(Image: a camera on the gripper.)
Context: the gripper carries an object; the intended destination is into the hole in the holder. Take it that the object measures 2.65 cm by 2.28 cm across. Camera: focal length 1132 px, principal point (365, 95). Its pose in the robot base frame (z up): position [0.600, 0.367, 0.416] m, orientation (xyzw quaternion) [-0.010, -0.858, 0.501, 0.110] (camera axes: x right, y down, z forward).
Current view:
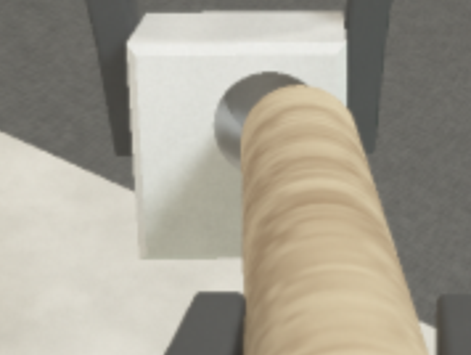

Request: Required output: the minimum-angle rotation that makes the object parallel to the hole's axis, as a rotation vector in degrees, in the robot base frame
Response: [0, 1, -4]
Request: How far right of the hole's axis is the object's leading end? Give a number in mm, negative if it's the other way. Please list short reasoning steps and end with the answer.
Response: Leading end at (299, 139), hole at (270, 126)
Gap along the axis ≈ 9.0 mm
Pushed straight in, it lands at (299, 125)
Its miss has a component of 29.1 px right
Scale that way ≈ 4.9 px/mm
Offset = 29.1 / 4.9 = 5.9 mm
=> 5.9
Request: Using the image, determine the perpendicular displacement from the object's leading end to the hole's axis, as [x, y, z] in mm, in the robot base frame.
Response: [5.9, -0.5, -1.1]
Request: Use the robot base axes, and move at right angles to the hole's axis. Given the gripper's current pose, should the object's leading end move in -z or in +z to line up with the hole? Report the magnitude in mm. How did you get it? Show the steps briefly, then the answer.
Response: Move right ≈ -5.9 mm, along [-0.99, 0.11, 0.08]
Move away from the camera ≈ 0.6 mm, along [-0.06, 0.22, -0.97]
z: -5.9 × 0.08 + 0.6 × -0.97 = -1.1 mm
=> 1.1 mm -z
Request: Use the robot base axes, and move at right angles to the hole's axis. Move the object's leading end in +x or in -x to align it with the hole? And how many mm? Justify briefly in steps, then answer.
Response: Move right ≈ -5.9 mm, along [-0.99, 0.11, 0.08]
Move away from the camera ≈ 0.6 mm, along [-0.06, 0.22, -0.97]
x: -5.9 × -0.99 + 0.6 × -0.06 = 5.8 mm
=> 5.8 mm +x
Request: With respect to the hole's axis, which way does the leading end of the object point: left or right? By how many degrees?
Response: 4° left
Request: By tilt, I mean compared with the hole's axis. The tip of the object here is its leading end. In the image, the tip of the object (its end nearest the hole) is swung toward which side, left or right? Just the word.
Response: left
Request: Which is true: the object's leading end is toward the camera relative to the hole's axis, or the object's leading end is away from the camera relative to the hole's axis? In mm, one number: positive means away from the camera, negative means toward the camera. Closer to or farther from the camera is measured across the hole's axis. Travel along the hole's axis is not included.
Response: -0.6
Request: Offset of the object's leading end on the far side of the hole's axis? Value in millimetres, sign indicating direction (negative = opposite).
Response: -0.6
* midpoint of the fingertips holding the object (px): (341, 326)
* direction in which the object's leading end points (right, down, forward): [-0.11, -0.29, 0.95]
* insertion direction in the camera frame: [-0.04, -0.28, 0.96]
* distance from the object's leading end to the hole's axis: 6.0 mm
